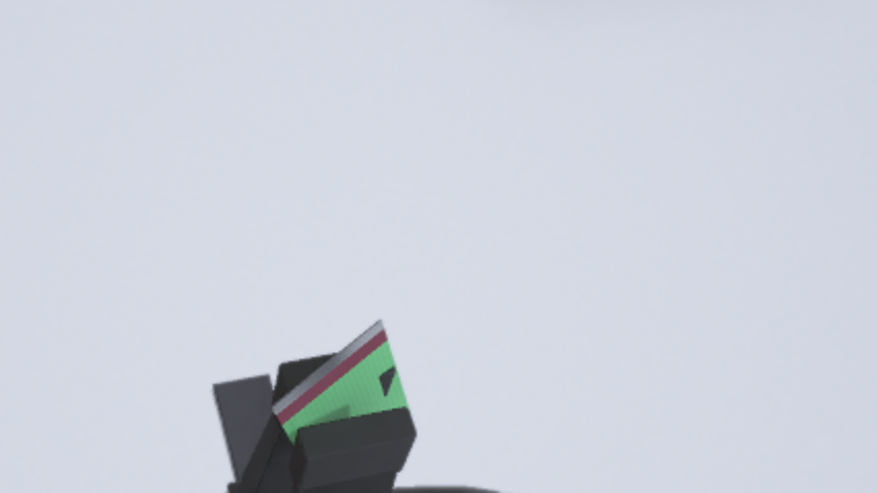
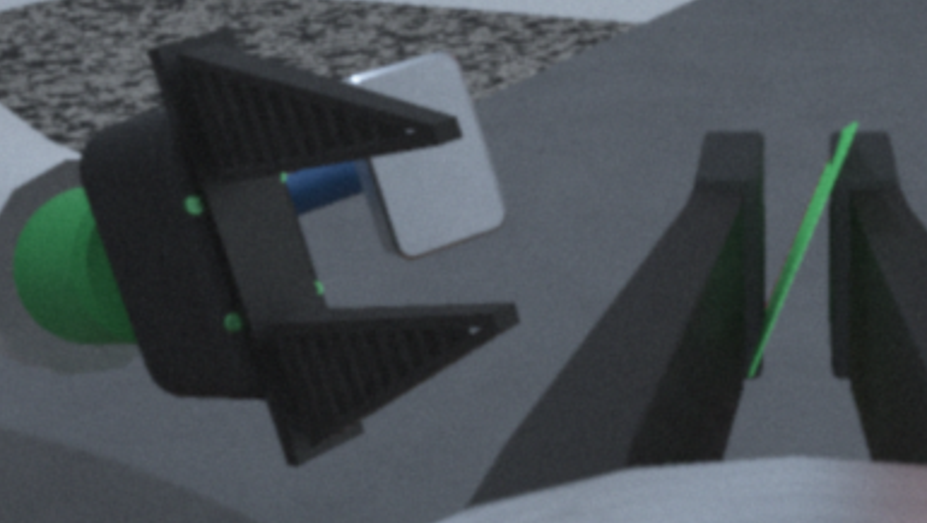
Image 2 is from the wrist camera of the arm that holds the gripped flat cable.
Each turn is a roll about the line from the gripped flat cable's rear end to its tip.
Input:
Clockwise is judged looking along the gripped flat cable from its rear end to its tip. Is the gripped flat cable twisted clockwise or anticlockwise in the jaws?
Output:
clockwise
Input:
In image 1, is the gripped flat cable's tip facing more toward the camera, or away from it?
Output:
toward
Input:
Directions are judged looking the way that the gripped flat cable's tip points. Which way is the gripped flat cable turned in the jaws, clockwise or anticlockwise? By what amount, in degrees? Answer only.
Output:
22.8° clockwise
